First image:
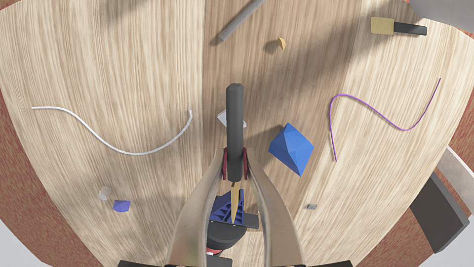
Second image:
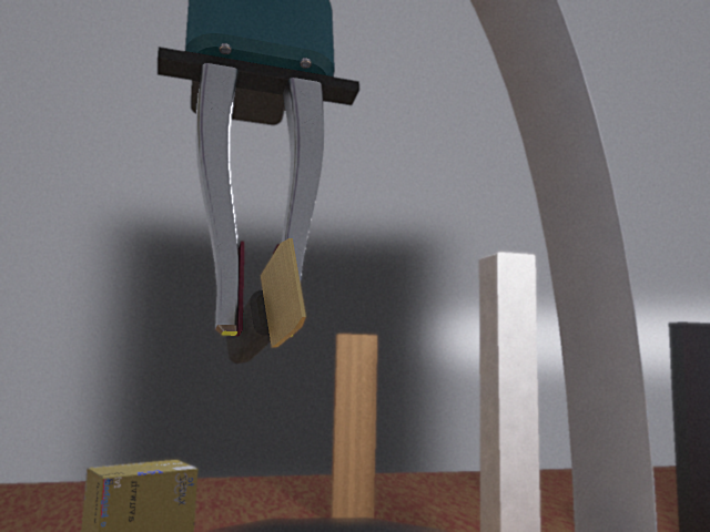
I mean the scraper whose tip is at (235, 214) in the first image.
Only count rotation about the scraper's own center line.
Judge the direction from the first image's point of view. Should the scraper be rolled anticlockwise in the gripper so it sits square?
yes

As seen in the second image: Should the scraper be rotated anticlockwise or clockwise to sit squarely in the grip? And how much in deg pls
10° clockwise

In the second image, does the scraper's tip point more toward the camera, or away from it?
toward

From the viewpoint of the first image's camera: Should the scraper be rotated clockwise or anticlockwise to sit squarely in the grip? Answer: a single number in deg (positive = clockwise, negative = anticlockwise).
-10
